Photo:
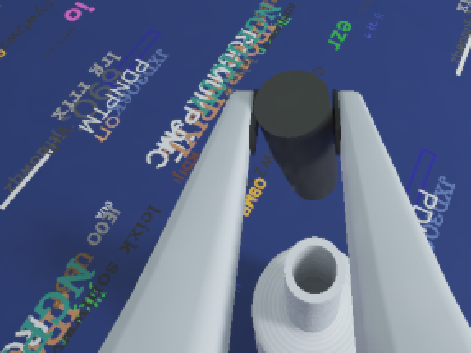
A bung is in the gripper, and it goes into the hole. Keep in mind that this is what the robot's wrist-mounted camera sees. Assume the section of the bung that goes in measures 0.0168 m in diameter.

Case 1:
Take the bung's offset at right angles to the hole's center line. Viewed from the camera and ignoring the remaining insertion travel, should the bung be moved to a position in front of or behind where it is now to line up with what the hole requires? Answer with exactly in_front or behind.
behind

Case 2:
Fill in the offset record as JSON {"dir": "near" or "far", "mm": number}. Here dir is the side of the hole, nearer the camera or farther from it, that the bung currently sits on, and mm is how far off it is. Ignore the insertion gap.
{"dir": "near", "mm": 5.8}

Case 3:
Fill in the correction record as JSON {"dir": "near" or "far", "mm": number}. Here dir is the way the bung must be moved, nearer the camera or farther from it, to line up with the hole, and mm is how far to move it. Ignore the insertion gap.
{"dir": "far", "mm": 5.8}

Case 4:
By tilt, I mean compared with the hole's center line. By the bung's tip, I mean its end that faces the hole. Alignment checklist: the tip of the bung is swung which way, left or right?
right

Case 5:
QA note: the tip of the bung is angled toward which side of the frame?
Right

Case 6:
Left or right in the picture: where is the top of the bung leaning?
Left

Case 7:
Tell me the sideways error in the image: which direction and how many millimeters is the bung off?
Left, 2.2 mm

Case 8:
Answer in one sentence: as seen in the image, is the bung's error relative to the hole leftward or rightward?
Its error is leftward.

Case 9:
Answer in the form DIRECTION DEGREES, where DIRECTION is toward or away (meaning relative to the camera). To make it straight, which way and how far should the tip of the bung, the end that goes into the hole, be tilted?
toward 1.5

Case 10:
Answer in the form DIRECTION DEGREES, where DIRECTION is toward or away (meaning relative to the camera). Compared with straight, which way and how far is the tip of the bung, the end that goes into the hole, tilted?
away 1.5
